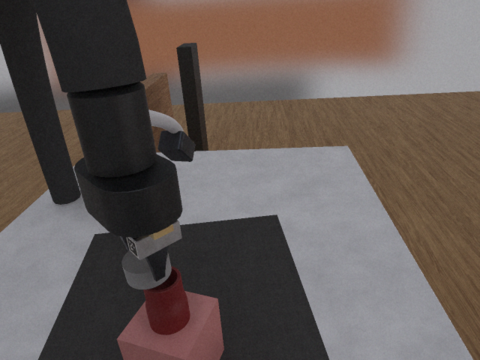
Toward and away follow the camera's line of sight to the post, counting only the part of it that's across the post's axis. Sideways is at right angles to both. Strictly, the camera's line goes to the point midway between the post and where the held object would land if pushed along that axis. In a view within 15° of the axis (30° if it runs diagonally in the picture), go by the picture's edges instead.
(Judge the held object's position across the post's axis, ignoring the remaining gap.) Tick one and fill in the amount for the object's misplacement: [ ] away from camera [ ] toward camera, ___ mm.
Toward camera, 3.0 mm

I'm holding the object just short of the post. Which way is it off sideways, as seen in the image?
Left.
